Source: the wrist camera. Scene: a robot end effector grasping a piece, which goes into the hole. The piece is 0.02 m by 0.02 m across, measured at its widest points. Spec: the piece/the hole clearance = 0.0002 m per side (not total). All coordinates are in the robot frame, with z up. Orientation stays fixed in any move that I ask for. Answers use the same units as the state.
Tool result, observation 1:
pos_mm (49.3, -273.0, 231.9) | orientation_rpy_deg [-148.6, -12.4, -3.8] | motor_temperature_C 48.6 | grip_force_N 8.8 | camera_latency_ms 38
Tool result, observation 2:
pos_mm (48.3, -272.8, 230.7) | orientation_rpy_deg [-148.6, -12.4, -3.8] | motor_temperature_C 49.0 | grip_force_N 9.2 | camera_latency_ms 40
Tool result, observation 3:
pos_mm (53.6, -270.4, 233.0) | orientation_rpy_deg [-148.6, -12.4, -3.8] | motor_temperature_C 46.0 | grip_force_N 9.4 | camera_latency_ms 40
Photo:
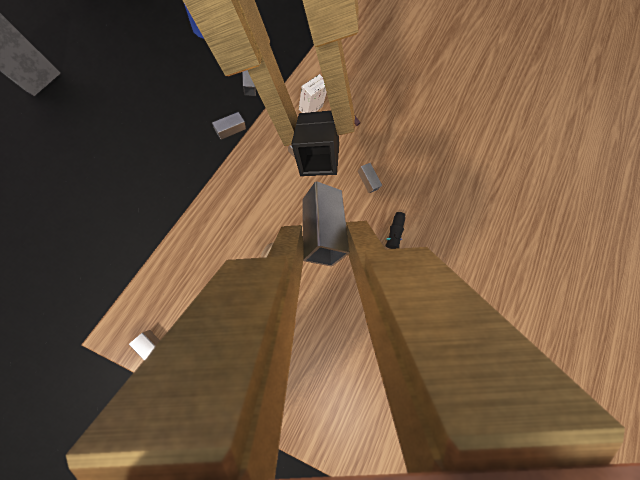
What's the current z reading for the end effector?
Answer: 233.0 mm
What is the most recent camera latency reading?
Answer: 40 ms
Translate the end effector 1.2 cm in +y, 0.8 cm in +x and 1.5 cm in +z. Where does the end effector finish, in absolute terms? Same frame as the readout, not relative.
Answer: (61.6, -258.4, 248.0)
